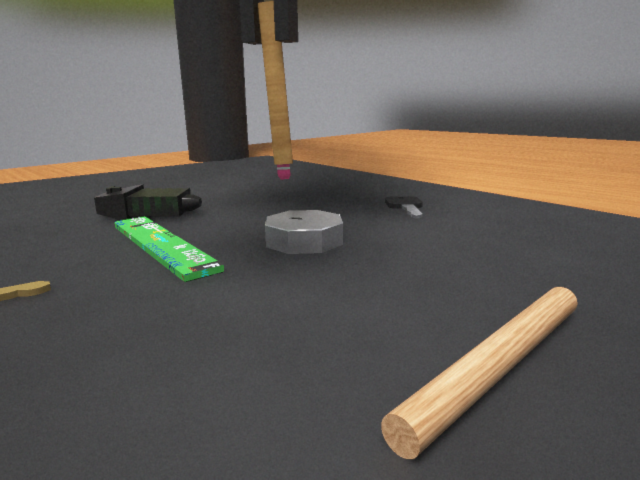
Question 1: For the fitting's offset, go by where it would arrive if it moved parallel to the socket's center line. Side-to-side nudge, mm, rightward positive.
4.4 mm

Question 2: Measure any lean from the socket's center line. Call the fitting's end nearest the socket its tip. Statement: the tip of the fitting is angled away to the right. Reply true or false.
true

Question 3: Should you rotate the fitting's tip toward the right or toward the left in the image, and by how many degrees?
Toward the left, 3°
